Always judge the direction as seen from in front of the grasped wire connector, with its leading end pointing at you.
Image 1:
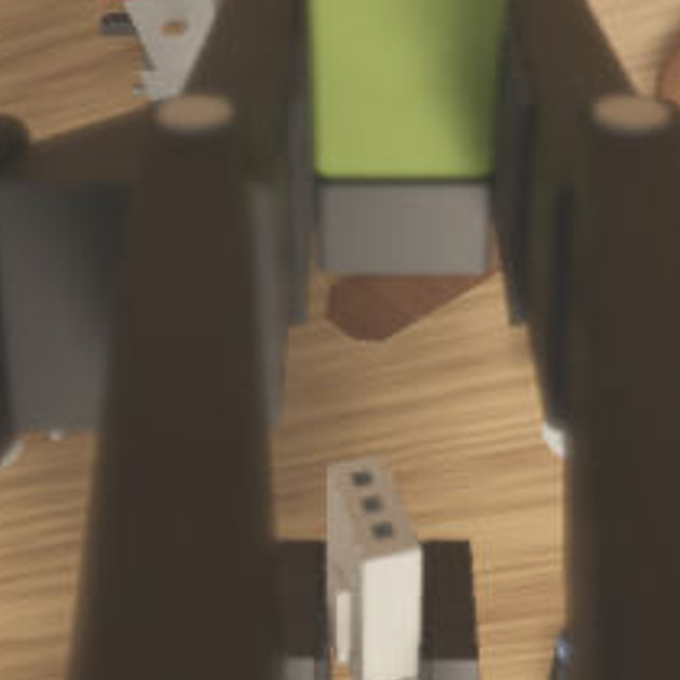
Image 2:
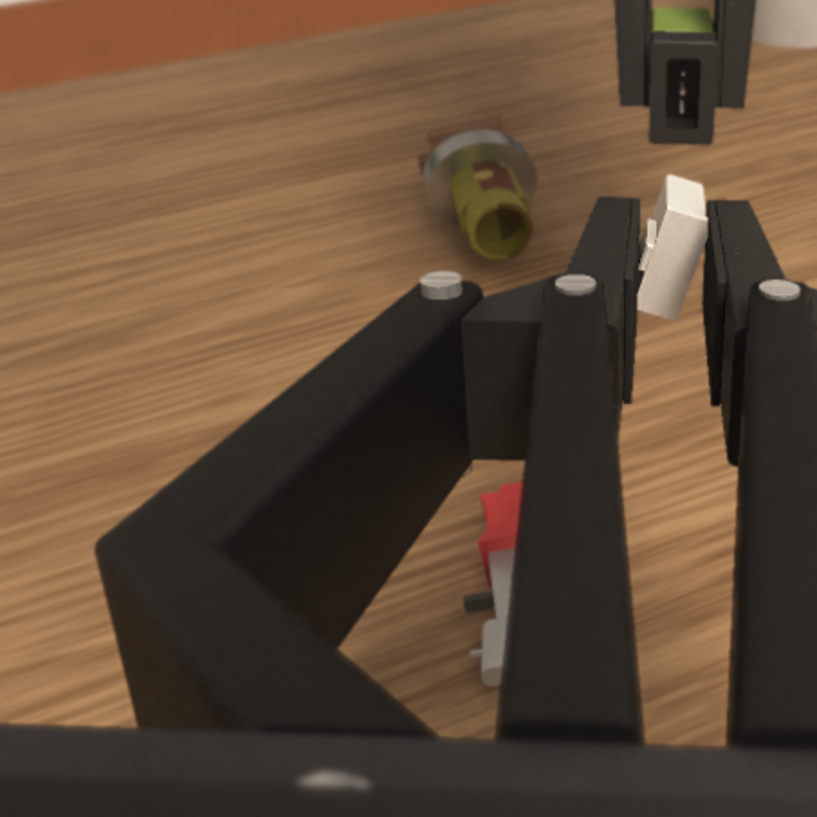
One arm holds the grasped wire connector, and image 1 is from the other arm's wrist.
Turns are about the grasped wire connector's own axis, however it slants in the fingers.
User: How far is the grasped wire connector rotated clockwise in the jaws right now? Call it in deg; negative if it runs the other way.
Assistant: -17
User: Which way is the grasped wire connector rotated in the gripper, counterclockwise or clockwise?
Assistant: Counterclockwise
